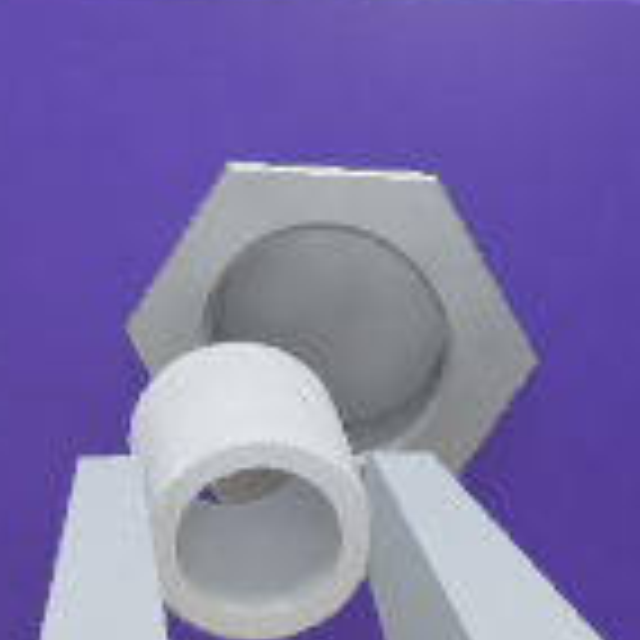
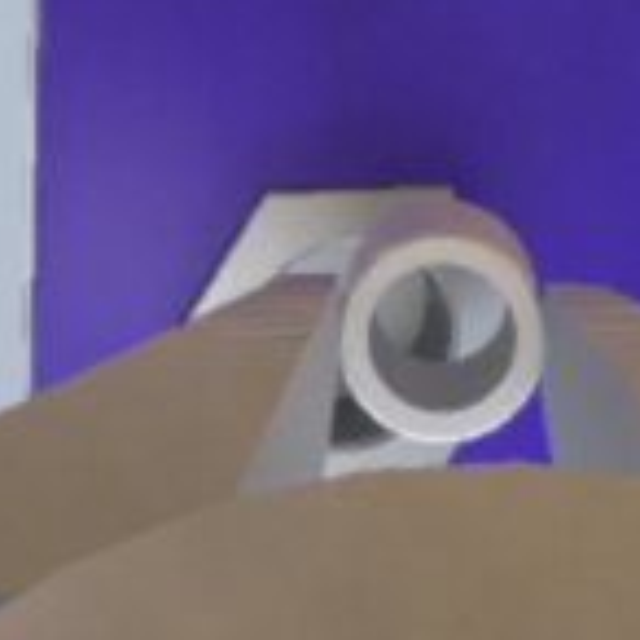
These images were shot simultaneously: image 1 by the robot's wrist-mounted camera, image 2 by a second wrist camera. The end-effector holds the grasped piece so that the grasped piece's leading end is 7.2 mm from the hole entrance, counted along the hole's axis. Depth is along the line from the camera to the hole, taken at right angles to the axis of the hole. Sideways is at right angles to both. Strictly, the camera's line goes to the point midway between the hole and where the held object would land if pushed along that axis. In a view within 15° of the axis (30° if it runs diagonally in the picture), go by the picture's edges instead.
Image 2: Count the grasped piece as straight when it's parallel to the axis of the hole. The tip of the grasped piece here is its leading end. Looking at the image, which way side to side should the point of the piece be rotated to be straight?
Left

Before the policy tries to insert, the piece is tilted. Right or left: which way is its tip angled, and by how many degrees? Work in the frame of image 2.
Right, 8.1 degrees

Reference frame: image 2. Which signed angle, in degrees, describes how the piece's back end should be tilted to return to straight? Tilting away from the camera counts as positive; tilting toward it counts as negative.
+15.5°

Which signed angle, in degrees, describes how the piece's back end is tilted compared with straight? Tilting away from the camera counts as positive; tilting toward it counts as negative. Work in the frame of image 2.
-15.5°

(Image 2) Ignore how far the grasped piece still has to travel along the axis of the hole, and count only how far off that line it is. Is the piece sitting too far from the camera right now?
No

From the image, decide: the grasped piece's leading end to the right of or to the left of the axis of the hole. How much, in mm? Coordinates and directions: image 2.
right, 12.5 mm

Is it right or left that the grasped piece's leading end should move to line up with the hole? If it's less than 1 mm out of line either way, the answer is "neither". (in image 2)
left
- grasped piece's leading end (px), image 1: (233, 438)
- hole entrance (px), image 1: (324, 346)
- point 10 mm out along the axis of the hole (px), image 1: (316, 373)
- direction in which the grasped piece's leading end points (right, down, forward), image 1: [-0.02, -0.25, 0.97]
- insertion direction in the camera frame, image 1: [0.24, -0.09, 0.97]
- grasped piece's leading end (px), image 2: (440, 294)
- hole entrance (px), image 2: (351, 346)
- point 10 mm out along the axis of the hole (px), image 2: (369, 381)
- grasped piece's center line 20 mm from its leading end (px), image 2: (442, 337)
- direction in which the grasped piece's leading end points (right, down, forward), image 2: [-0.01, -0.02, 1.00]
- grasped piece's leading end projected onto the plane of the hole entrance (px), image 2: (425, 273)
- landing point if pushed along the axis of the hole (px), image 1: (242, 417)
